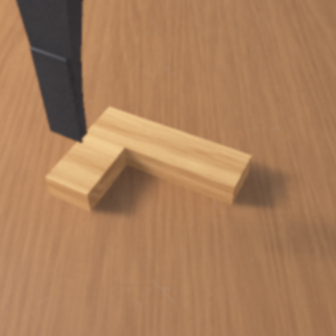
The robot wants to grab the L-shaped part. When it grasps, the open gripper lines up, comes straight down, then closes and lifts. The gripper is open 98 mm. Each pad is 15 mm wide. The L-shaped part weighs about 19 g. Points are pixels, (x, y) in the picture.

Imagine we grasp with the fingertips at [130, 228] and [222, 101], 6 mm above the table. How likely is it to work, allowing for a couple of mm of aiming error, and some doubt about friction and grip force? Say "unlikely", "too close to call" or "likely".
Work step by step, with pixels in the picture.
Way in: clear.
The fingers overlap it by 7 mm from their tips.
Width at the pads: 22 mm
Once gripped, the pads press on it head-on.
Weight: about 19 g
Center of mass: [144, 158], 18 mm horizontally from the middle of where it's gripped
The pads can hold that.
Answer: likely
